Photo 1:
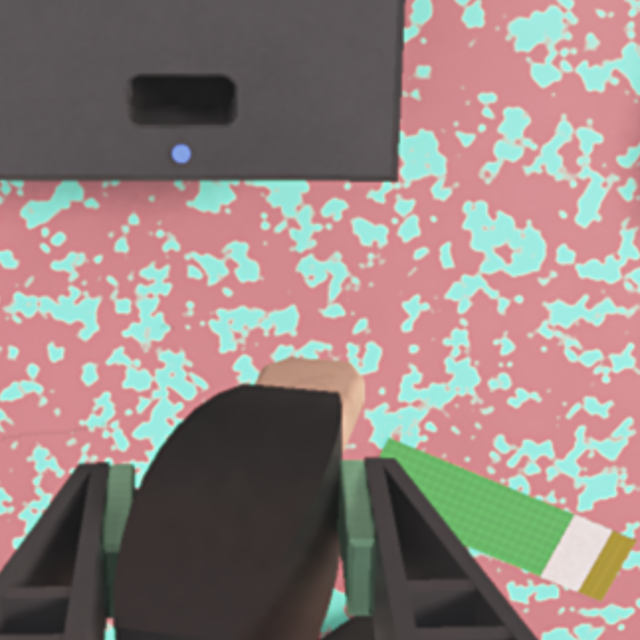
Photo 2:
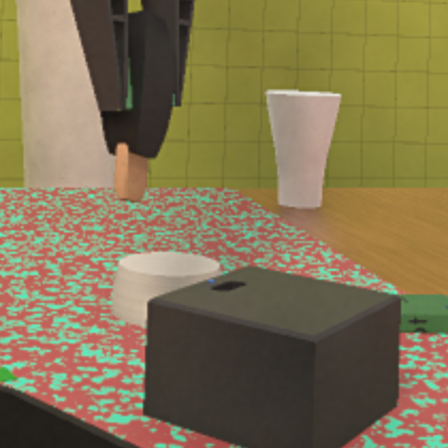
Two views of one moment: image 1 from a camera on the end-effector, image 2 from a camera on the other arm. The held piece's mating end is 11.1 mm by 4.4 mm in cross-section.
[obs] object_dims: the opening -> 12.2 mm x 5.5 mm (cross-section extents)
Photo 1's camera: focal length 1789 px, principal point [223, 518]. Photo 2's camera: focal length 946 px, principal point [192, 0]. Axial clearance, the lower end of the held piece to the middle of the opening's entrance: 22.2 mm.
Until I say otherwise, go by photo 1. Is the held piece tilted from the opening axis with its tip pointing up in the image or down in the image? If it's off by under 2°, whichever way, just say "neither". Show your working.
Tip at [319, 371]
30 mm back along its center line: [249, 520]
If it were straight, that would be at [336, 476]
The difference has a component of 49.3 px down in the image
At about 10.0 px/mm, that's 49.3 / 10.0 = 4.9 mm
Its back end leans asin(4.9 / 30) = 9° that way, so its tip points up in the image
So: up
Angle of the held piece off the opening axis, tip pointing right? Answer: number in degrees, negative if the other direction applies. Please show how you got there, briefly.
Tip at [319, 371]
30 mm back along its center line: [249, 520]
If it were straight, that would be at [336, 476]
The difference has a component of 85.6 px left
At about 10.84 px/mm, that's 85.6 / 10.84 = 7.9 mm
Its back end leans asin(7.9 / 30) = 15° that way, so its tip points right
So: 15
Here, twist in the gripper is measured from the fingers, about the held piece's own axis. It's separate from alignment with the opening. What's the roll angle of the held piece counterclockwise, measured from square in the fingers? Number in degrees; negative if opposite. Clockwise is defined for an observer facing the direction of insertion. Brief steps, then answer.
Across its tip, its midline runs from [284, 368] to [354, 374]
Square in the fingers, that would run from [284, 367] to [354, 375]
So it's rolled about 1° counterclockwise
So: 1
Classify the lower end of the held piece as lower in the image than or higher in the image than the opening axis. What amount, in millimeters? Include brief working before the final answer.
Tip at [319, 371], opening at [181, 101]
Gap along the axis ≈ 22.2 mm
Pushed straight in, it lands at [309, 311]
Its miss has a component of 210.3 px down in the image
Scale that way ≈ 8.55 px/mm
Offset = 210.3 / 8.55 = 24.6 mm
So: lower, 24.6 mm
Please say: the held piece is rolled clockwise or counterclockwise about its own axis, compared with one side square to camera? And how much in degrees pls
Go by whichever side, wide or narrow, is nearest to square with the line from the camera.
counterclockwise, 23°
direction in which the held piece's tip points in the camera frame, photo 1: [0.26, -0.53, 0.81]
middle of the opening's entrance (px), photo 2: [228, 285]
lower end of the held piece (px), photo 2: [129, 200]
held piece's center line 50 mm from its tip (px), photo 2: [141, 32]
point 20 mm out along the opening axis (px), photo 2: [231, 213]
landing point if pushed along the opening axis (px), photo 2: [126, 280]
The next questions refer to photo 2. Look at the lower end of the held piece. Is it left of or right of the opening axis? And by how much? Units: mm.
left, 28.7 mm
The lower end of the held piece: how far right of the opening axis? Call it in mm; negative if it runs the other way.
-28.7
